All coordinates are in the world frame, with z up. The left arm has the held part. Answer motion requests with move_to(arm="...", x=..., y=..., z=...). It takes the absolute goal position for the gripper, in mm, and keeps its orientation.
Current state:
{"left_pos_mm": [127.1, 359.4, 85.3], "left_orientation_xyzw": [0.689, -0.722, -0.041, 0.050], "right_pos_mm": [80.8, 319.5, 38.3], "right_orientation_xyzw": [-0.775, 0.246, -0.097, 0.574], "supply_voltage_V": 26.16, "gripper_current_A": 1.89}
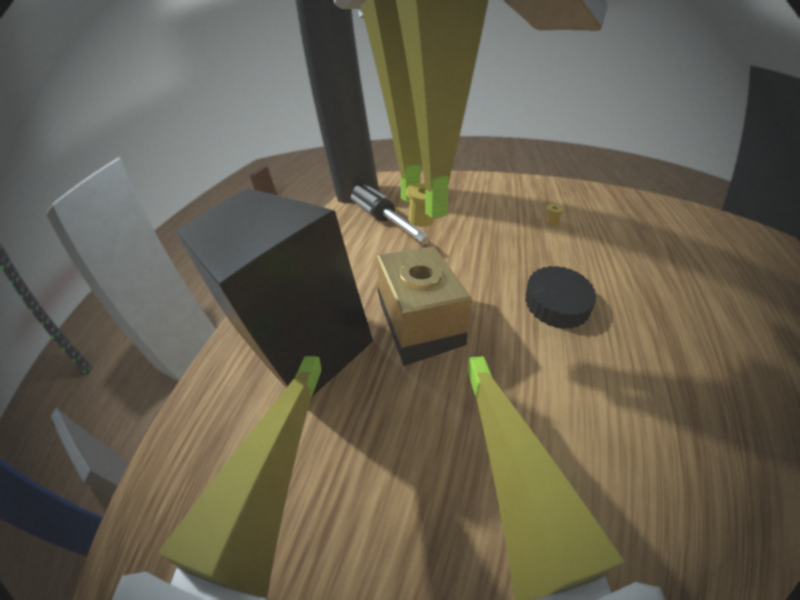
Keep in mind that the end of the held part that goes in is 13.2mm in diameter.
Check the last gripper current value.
1.89 A

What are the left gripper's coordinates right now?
[127.1, 359.4, 85.3]
